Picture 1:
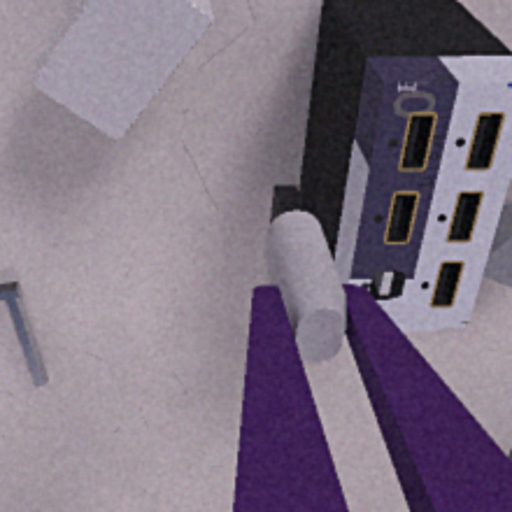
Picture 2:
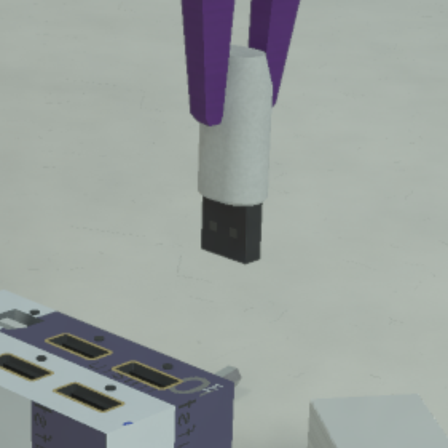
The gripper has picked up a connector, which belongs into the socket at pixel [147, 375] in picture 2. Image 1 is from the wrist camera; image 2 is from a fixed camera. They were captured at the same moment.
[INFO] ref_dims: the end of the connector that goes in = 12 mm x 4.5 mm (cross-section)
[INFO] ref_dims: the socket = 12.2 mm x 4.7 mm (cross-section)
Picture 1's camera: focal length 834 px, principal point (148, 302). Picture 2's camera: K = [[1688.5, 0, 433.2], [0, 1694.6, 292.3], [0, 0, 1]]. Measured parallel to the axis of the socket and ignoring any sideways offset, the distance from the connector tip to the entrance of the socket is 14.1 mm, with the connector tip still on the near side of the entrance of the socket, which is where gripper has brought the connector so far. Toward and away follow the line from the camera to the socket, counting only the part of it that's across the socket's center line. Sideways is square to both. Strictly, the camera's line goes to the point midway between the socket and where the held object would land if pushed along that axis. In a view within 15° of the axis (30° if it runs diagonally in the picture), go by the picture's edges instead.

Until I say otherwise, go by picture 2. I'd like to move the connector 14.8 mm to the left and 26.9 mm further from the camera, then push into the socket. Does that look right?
No. That move goes the wrong way. Move the connector 14.8 mm to the left and 26.9 mm nearer to the camera. Then push it straight in.
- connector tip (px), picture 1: (282, 210)
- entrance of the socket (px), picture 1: (417, 142)
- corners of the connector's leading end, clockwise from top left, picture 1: (273, 184), (296, 184), (290, 236), (268, 236)
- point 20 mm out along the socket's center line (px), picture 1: (447, 188)
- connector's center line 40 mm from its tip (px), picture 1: (319, 335)
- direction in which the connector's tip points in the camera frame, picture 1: [-0.02, -0.59, 0.81]
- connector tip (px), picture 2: (230, 254)
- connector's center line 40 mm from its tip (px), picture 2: (237, 51)
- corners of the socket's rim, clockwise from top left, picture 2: (114, 368), (133, 361), (180, 381), (161, 388)
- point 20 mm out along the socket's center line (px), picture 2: (149, 271)
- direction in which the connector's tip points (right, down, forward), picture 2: [-0.08, 0.93, 0.35]
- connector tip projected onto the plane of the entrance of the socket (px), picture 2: (227, 322)
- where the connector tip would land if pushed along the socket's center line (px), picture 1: (272, 177)

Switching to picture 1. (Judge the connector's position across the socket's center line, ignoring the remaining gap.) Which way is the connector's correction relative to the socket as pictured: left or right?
Right

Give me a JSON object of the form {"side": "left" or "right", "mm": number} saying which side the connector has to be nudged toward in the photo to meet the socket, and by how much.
{"side": "right", "mm": 29.8}
